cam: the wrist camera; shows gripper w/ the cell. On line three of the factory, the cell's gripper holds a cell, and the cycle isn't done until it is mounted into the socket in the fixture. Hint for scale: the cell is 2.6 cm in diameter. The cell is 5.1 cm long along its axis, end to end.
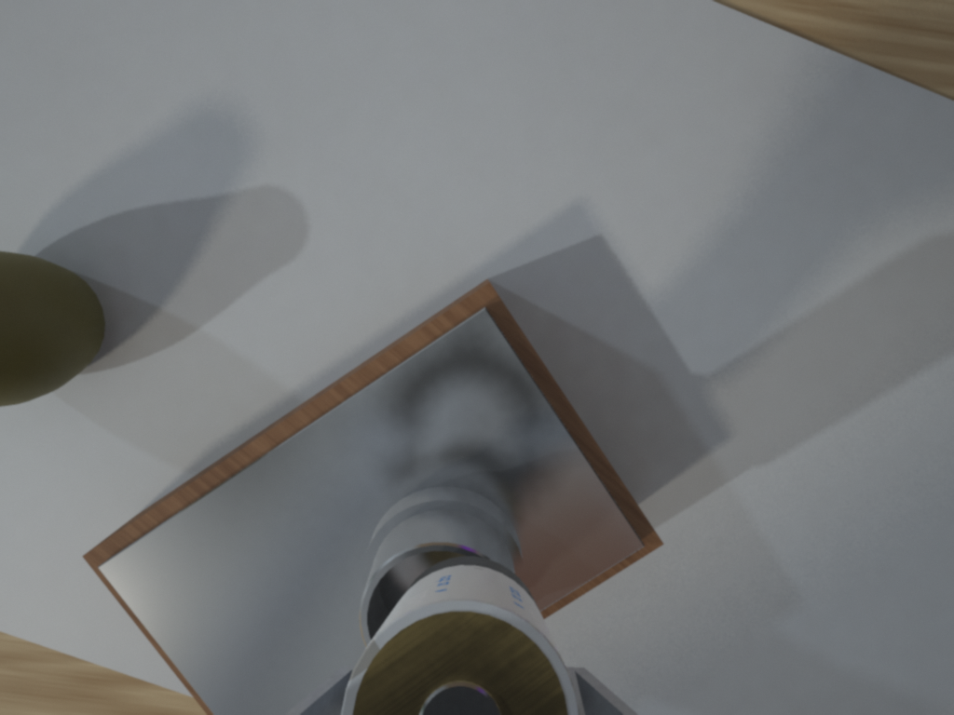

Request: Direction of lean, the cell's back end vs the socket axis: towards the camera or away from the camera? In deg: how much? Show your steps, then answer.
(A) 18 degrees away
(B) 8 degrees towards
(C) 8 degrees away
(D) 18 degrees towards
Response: If it were straight, the cell would be seen about 29° from end-on
It's seen about 11° from end-on
Its back end leans 29 - 11 = 18° towards the camera, so its leading end points away from the camera
=> D
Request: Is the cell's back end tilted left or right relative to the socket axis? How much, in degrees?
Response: Left, 1 degree
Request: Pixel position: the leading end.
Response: [467, 631]
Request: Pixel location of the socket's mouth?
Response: [439, 619]
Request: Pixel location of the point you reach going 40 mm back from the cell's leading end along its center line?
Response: [462, 697]
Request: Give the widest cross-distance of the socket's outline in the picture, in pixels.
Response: 145 px
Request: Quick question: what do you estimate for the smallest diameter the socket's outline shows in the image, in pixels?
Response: 135 px
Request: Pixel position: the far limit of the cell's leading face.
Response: [463, 710]
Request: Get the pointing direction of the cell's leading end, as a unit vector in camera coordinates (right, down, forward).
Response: [0.00, 0.18, 0.98]
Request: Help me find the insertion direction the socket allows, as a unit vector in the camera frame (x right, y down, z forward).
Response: [-0.01, -0.14, 0.99]
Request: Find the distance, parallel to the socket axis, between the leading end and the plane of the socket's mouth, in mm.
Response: 4.0 mm
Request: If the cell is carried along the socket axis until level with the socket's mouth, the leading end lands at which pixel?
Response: [468, 620]
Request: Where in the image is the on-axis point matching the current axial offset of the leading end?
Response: [438, 631]
